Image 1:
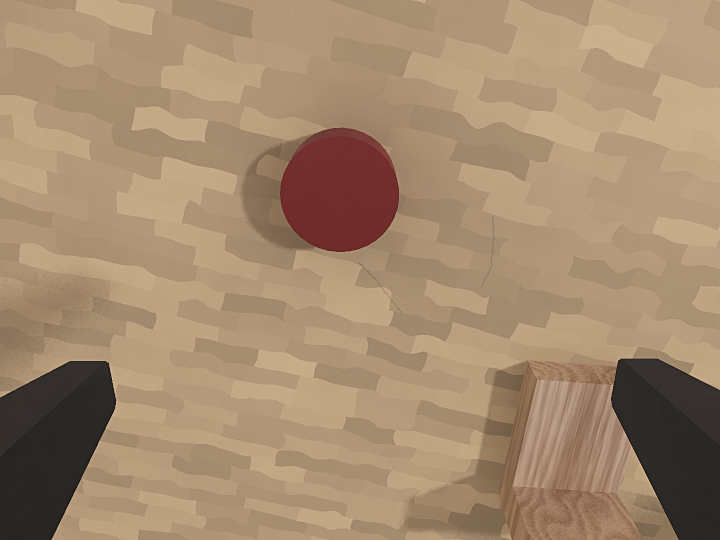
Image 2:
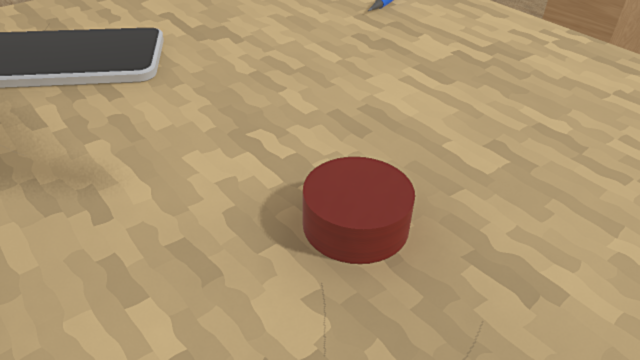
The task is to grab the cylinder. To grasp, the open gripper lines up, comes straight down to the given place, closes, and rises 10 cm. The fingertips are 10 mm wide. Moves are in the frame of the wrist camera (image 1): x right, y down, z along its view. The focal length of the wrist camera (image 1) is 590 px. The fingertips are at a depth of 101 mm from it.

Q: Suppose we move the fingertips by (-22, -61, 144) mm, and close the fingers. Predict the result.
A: It's held firmly, and lifts cleanly.

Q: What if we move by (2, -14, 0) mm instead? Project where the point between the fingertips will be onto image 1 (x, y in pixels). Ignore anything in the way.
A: (374, 298)

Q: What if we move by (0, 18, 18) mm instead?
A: (362, 450)

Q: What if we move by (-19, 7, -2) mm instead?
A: (249, 426)

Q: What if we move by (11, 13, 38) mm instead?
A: (408, 404)

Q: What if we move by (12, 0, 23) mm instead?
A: (417, 360)

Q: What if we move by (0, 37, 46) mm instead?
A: (363, 495)
